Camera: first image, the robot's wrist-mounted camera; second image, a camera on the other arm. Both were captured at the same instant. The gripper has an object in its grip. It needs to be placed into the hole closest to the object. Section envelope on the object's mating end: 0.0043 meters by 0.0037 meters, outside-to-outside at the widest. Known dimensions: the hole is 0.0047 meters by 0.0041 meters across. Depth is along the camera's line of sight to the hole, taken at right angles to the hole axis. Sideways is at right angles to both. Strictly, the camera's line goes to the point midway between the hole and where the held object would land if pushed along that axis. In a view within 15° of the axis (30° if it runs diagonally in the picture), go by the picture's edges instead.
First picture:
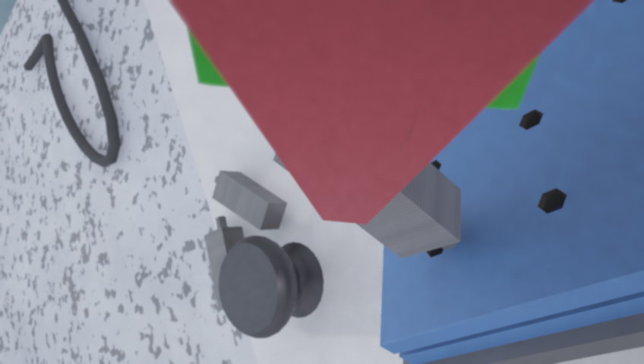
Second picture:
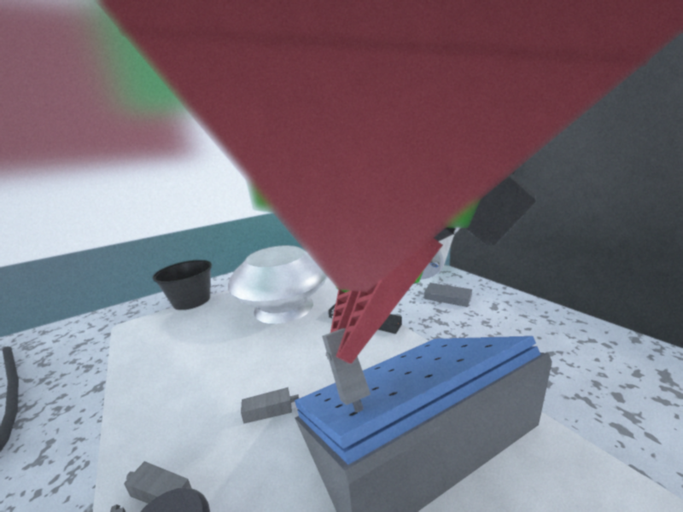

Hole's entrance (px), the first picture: [435, 246]
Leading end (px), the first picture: [450, 240]
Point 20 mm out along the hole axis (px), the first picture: [365, 190]
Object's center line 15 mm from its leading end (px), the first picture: [399, 198]
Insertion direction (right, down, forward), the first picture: [0.70, 0.53, 0.48]
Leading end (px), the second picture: [359, 410]
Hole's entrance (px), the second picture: [353, 413]
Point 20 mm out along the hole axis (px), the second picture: [339, 370]
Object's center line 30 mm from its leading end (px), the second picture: [339, 346]
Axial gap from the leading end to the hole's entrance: 0.2 mm
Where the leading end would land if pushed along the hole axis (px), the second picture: [359, 410]
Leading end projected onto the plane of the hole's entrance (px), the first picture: [450, 240]

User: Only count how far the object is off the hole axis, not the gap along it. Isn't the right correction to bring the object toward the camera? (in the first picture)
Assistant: No

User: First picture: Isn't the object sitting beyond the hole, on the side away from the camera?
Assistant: No

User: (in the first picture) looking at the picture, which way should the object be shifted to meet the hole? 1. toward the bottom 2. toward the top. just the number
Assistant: 1

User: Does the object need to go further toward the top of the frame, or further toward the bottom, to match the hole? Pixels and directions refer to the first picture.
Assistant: Further toward the bottom

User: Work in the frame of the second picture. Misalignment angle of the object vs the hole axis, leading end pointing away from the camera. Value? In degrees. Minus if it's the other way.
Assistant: 0
